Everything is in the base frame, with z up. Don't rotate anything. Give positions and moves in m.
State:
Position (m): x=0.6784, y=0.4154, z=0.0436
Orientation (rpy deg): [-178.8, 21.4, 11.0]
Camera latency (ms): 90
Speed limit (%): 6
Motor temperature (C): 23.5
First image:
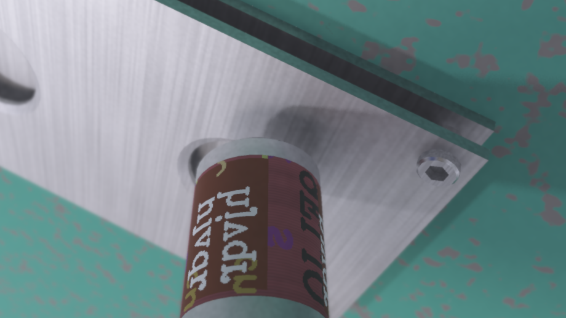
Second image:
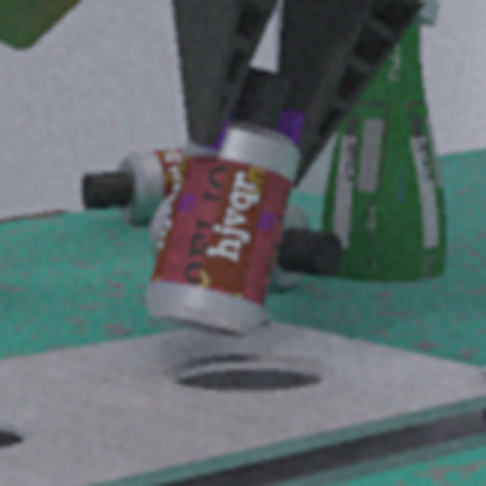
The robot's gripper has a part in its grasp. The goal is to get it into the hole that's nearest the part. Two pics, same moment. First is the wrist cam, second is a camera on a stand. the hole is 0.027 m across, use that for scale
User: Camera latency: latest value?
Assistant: 90 ms
